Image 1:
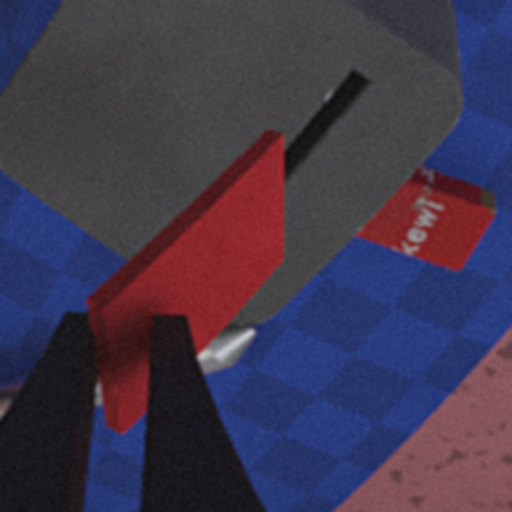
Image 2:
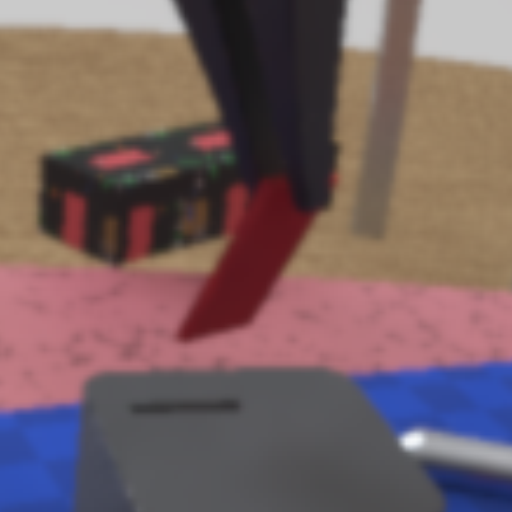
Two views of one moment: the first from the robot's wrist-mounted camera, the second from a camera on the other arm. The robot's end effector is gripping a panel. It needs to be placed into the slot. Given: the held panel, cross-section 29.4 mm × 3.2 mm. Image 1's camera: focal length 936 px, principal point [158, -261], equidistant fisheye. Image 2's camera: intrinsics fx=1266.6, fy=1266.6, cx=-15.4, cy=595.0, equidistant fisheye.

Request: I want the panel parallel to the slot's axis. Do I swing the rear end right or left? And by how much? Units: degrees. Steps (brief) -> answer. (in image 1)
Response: Tip at [276, 196]
30 mm back along its center line: [181, 296]
If it were straight, that would be at [245, 296]
The difference has a component of 61.9 px left
At about 6.55 px/mm, that's 61.9 / 6.55 = 9.5 mm
Its rear end leans asin(9.5 / 30) = 18° that way, so its tip points right
So: right, 18 degrees
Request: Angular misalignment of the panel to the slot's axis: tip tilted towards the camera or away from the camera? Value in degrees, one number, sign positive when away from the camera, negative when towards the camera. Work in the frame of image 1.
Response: -11
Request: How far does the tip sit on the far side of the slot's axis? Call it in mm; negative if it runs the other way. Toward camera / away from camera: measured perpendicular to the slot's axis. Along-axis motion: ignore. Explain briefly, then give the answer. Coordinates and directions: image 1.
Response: Image 1: tip at [276, 196], slot at [315, 130]
Image 2: tip at [213, 331], slot at [187, 406]
Let g be the gap along the axis, d the offset away from image 1's camera, and s the offset to the right in image 1
s ≈ -3.7 mm
In image 1 it looks 13.3 mm out along the axis: 0.48 g + 0.88 d + 0.02 s = 13.3
In image 2 it looks 20.1 mm out along the axis: 0.88 g + 0.32 d + 0.35 s = 20.1
Solving: g = 23.4 mm, d = 2.4 mm
So: 2.4
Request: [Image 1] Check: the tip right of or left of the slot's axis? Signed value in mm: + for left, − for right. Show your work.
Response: Tip at [276, 196], slot at [315, 130]
Gap along the axis ≈ 23.5 mm
Pushed straight in, it lands at [294, 136]
Its miss has a component of 18.5 px left
Scale that way ≈ 5.0 px/mm
Offset = 18.5 / 5.0 = 3.7 mm
So: 3.7
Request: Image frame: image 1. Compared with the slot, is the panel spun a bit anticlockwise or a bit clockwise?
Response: anticlockwise
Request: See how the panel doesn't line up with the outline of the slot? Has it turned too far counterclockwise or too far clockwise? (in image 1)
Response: counterclockwise
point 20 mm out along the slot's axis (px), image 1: [302, 180]
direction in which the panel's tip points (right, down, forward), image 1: [0.58, -0.18, 0.80]
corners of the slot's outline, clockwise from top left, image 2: [130, 404], [238, 401], [243, 408], [134, 412]
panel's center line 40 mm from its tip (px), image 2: [285, 208]
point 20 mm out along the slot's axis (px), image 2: [195, 339]
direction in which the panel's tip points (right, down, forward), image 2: [-0.34, 0.62, 0.71]
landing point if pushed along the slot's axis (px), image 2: [203, 410]
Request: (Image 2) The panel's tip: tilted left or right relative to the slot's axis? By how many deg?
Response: left, 20 degrees
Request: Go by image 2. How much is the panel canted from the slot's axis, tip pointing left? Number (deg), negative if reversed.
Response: 20
